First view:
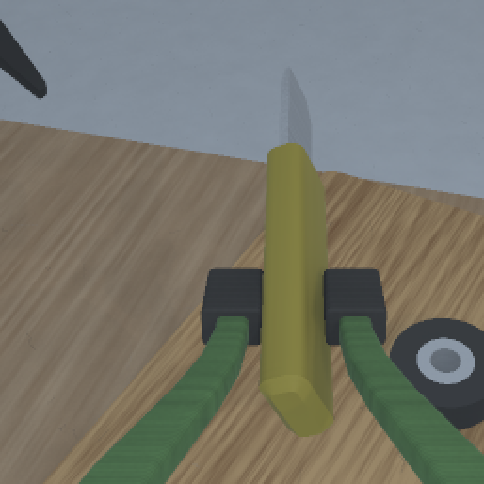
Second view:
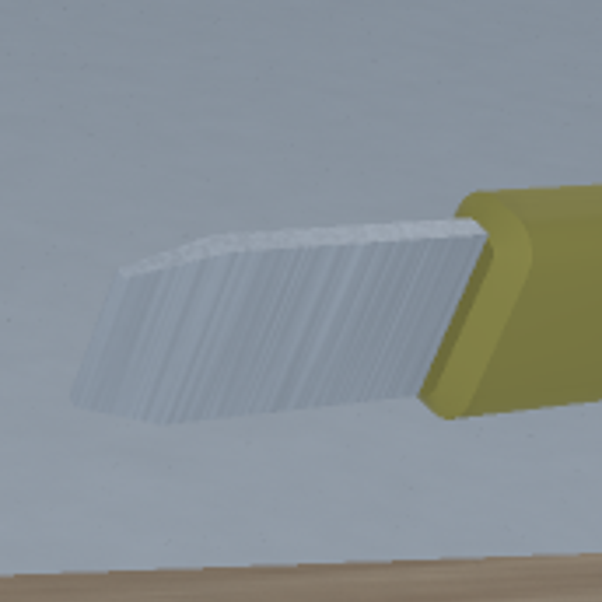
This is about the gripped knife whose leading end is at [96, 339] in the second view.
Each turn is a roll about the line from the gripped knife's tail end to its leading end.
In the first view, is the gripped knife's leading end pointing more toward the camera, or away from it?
away
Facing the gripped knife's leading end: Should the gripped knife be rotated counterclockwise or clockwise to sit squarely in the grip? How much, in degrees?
counterclockwise, 22°
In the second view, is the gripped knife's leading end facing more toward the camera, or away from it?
toward
